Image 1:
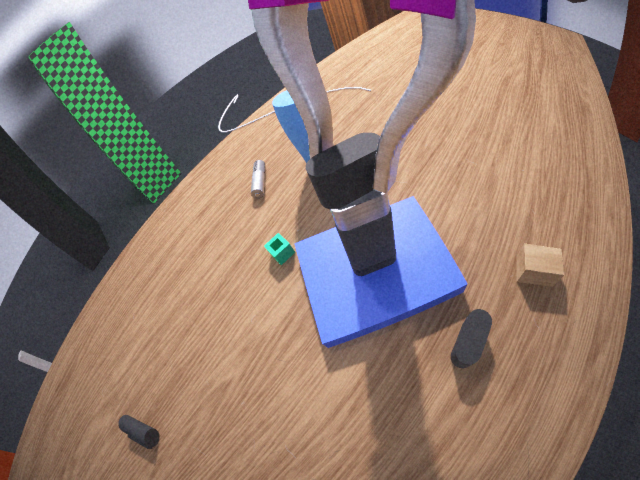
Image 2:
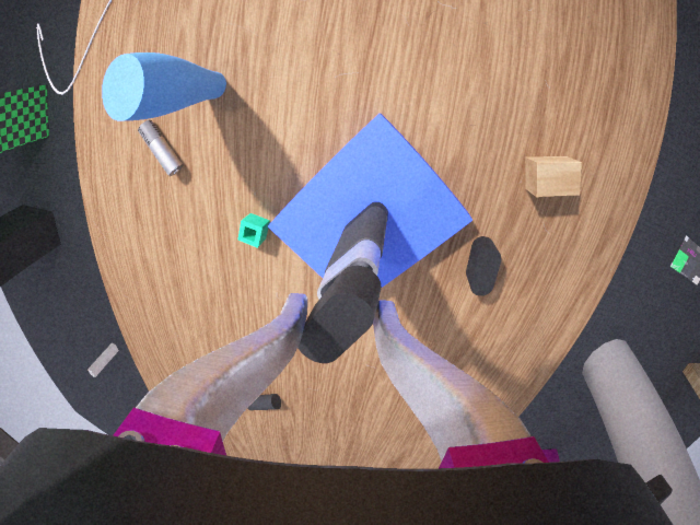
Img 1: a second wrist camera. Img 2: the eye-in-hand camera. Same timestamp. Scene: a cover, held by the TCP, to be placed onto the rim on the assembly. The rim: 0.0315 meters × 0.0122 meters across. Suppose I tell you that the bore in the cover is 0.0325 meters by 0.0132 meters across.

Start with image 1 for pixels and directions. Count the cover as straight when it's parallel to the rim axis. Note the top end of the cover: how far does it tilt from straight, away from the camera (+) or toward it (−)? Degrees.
3.9°
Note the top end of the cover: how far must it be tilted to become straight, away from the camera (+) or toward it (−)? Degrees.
-3.9°
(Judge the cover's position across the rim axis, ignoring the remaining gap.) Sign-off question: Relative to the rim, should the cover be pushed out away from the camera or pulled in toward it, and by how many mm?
Out away from the camera, 2.6 mm
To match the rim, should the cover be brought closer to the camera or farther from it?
Farther
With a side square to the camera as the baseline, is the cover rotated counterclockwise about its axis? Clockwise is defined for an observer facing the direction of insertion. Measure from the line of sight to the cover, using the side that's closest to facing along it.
yes
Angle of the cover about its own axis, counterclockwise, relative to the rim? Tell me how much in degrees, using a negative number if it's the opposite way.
10.3
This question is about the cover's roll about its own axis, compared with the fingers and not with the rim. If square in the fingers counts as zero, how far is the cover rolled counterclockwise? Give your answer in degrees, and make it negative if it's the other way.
-30.2
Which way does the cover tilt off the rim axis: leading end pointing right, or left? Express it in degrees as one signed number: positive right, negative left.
0.6
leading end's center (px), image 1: (354,186)
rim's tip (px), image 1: (357,195)
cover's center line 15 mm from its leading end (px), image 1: (347,162)
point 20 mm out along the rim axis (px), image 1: (349,166)
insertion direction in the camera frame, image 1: [0.28, 0.53, 0.80]
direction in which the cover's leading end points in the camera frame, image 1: [0.29, 0.58, 0.76]
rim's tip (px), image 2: (346,283)
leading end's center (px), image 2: (345,300)
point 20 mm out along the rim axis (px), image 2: (337,312)
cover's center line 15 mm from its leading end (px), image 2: (336,322)
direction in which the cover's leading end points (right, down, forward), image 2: [0.21, -0.43, 0.88]
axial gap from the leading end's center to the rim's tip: 9.2 mm
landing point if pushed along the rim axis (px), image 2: (348,288)
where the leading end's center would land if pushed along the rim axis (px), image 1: (357,199)
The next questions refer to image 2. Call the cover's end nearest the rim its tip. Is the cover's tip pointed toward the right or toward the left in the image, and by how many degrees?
Toward the right, 3.4°
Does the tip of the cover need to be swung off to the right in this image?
No.
